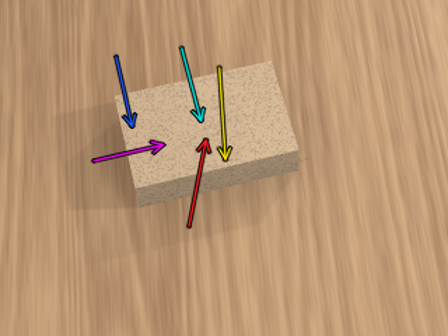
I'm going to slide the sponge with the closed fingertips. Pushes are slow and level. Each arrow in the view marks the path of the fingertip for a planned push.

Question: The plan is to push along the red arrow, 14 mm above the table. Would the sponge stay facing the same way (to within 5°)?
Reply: Yes
